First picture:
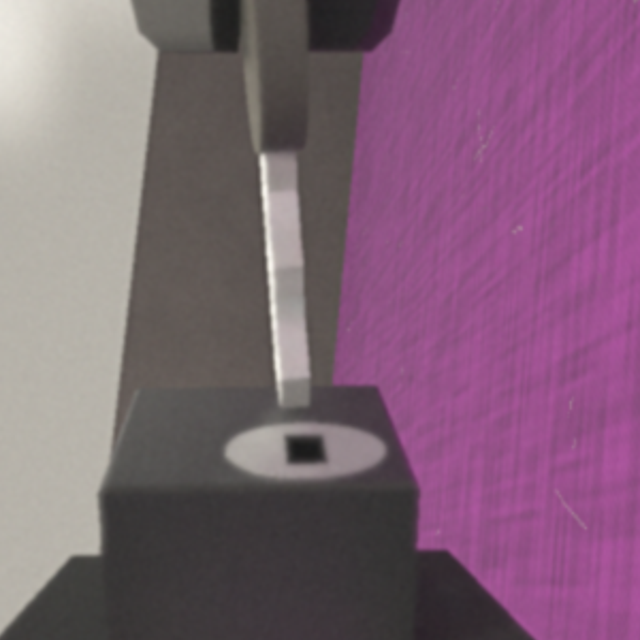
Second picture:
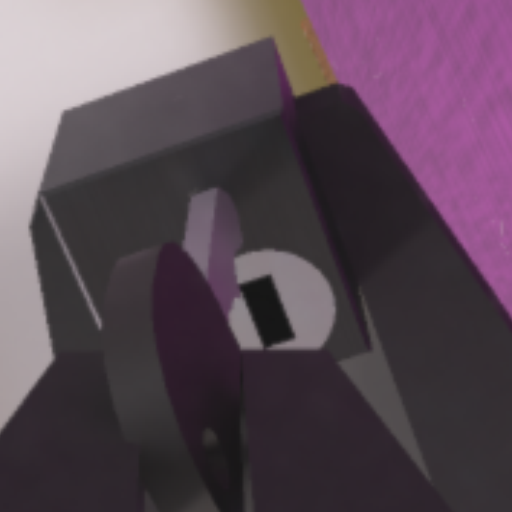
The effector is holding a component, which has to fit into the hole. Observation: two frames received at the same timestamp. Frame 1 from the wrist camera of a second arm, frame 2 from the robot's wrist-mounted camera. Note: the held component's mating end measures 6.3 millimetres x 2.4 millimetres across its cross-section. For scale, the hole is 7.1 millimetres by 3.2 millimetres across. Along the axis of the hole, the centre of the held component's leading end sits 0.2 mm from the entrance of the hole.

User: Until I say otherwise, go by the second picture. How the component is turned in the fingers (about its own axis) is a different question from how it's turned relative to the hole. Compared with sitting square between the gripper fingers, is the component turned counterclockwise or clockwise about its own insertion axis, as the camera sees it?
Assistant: Counterclockwise
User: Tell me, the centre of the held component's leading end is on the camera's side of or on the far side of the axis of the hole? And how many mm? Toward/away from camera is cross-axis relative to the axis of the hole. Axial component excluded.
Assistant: 10.6 mm to the camera's side
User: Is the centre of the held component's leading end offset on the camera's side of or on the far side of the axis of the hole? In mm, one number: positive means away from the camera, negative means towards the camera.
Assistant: -10.6
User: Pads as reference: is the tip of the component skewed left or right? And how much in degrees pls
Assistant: 4 deg right
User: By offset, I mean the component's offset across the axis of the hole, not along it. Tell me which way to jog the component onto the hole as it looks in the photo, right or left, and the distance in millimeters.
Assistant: Right, 3.7 millimeters
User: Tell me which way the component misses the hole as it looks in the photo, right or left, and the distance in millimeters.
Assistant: Left, 3.7 millimeters
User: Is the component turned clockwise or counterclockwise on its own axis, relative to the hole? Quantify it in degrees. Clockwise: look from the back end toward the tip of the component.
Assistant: 3 deg counterclockwise
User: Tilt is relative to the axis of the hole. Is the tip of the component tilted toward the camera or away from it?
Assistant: toward
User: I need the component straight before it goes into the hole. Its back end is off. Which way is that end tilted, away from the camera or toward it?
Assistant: Away from the camera.
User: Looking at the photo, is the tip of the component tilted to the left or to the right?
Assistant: To the right.
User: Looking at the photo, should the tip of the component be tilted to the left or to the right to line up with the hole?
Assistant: To the left.
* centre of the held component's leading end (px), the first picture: [294, 403]
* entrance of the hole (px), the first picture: [305, 449]
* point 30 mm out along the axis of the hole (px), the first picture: [306, 22]
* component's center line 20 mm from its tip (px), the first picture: [278, 165]
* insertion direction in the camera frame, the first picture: [0.02, 0.93, 0.37]
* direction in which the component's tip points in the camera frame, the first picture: [0.08, 0.92, 0.39]
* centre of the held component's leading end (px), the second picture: [220, 207]
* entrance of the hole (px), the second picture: [267, 311]
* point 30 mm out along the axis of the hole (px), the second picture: [282, 506]
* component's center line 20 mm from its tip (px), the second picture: [207, 321]
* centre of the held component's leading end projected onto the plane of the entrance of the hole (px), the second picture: [220, 206]
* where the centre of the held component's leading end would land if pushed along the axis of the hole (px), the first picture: [294, 406]
